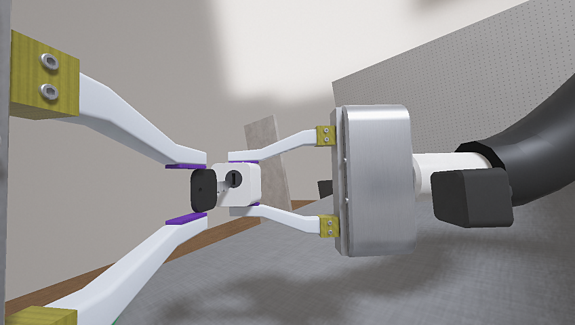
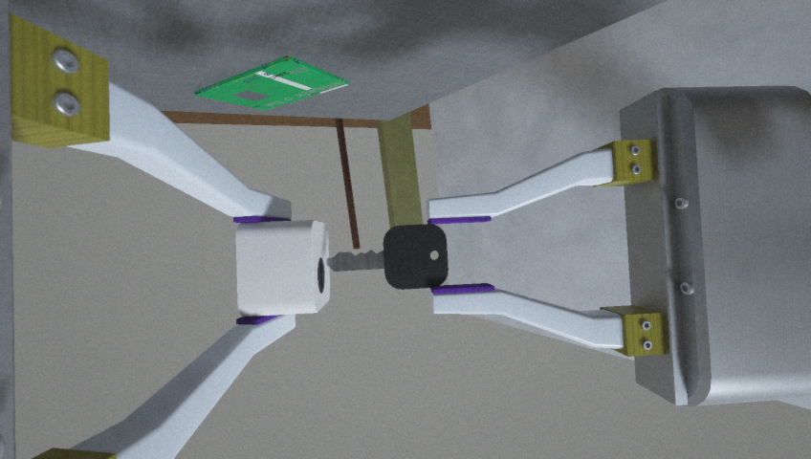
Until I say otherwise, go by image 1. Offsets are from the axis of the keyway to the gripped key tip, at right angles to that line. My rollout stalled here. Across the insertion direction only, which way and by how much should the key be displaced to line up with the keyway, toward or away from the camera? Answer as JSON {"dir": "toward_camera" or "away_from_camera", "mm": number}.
{"dir": "toward_camera", "mm": 3.5}
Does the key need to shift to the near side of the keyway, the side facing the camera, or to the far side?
near
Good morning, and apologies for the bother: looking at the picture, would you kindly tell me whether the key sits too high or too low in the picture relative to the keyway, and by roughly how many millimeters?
Too low, by 5.1 mm
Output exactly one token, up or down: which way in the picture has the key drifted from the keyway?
down
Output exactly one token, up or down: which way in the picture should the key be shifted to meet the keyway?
up
